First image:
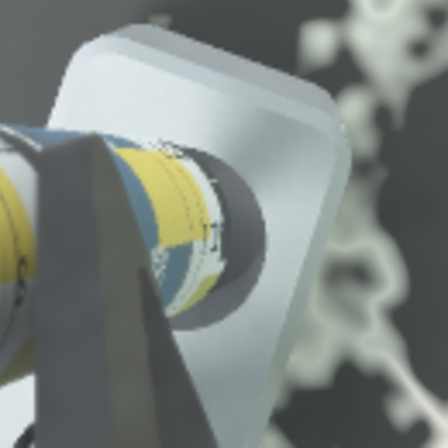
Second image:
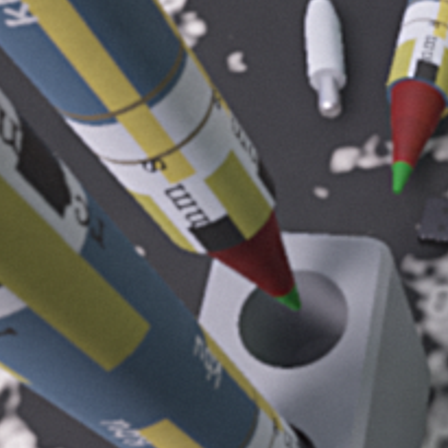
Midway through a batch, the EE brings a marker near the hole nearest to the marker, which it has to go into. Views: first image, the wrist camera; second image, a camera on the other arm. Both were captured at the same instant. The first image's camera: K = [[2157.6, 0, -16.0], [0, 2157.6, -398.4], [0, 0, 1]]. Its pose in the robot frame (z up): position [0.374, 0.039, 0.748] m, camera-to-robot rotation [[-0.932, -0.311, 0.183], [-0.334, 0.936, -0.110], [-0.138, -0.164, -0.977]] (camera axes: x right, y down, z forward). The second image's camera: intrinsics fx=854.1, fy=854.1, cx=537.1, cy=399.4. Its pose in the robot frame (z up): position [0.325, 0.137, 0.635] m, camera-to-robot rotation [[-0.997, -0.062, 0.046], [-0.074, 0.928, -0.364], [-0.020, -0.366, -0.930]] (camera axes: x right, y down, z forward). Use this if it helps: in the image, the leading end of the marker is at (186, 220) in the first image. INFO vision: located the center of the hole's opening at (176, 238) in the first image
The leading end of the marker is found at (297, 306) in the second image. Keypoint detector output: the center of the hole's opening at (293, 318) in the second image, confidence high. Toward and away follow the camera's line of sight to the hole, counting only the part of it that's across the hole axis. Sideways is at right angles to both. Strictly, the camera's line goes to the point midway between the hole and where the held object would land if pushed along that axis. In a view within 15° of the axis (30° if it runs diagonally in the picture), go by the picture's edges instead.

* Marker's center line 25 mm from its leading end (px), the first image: (150, 226)
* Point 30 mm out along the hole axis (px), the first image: (161, 276)
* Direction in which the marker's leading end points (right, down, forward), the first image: [0.23, 0.25, 0.94]
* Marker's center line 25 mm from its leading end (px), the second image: (233, 221)
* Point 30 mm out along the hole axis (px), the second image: (233, 223)
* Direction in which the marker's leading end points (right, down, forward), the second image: [0.14, 0.42, 0.90]
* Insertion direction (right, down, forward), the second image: [0.02, 0.37, 0.93]
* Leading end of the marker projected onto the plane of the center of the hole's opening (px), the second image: (297, 307)
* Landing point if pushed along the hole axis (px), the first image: (187, 220)
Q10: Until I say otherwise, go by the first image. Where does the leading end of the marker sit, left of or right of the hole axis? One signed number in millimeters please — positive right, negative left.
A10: 1
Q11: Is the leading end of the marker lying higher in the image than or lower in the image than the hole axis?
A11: Higher
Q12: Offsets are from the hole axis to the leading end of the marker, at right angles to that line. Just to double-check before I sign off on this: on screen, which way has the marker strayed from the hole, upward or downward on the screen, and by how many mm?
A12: Upward, 2 mm
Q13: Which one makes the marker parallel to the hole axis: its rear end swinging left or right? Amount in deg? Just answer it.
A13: 5.6 deg right
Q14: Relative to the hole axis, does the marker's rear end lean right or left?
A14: Left
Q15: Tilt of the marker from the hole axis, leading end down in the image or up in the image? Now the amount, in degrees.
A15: 5.1 deg down
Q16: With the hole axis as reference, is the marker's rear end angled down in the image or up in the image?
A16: Up
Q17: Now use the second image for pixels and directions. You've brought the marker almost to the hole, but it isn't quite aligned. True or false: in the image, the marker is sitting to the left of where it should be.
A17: False
